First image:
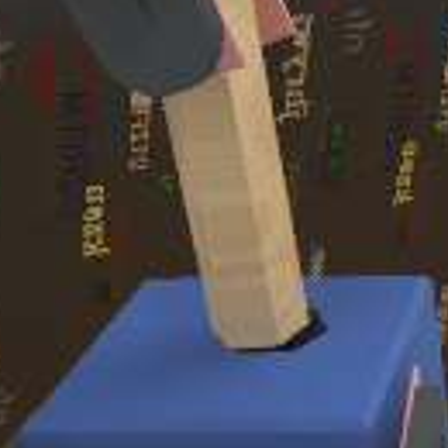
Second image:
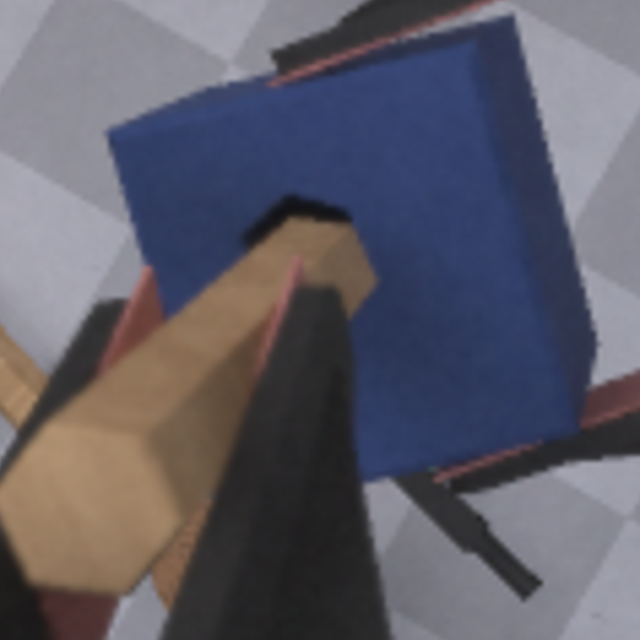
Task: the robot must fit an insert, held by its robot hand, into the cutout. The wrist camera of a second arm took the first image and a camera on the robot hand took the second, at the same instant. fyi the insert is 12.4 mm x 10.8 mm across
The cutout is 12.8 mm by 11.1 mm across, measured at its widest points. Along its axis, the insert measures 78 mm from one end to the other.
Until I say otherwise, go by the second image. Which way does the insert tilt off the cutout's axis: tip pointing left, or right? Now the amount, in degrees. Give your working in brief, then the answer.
Tip at [317, 273]
50 mm back along its center line: [195, 399]
If it were straight, that would be at [194, 399]
The difference has a component of 0.9 px right
At about 13.05 px/mm, that's 0.9 / 13.05 = 0.1 mm
Its rear end leans asin(0.1 / 50) = 0° that way
=> 0 degrees

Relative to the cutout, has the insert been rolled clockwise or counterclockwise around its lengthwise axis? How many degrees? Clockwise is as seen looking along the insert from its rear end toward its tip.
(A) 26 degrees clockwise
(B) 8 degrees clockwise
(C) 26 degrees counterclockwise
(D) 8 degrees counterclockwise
D

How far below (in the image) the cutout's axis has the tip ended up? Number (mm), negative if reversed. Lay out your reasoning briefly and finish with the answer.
Tip at [317, 273], cutout at [304, 254]
Gap along the axis ≈ 0.6 mm
Pushed straight in, it lands at [318, 272]
Its miss has a component of 17.5 px down in the image
Scale that way ≈ 9.68 px/mm
Offset = 17.5 / 9.68 = 1.8 mm
=> 1.8

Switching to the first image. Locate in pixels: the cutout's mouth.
[279, 329]

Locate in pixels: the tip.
[261, 328]

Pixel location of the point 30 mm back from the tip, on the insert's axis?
[217, 104]

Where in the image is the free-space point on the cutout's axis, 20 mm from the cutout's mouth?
[252, 185]

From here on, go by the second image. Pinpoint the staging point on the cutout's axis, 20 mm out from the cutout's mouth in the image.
[262, 295]

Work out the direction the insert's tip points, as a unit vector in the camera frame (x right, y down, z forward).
[-0.01, -0.17, 0.99]

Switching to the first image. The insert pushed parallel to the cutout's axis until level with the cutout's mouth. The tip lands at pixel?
[262, 333]

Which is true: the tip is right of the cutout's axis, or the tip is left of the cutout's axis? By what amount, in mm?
left, 2.2 mm

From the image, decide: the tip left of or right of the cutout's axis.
left
